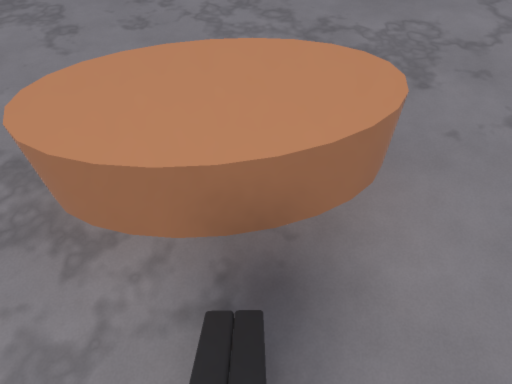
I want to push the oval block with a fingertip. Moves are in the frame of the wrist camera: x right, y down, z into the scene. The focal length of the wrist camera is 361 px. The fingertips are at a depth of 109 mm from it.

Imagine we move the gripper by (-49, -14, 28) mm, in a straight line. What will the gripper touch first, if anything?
The table
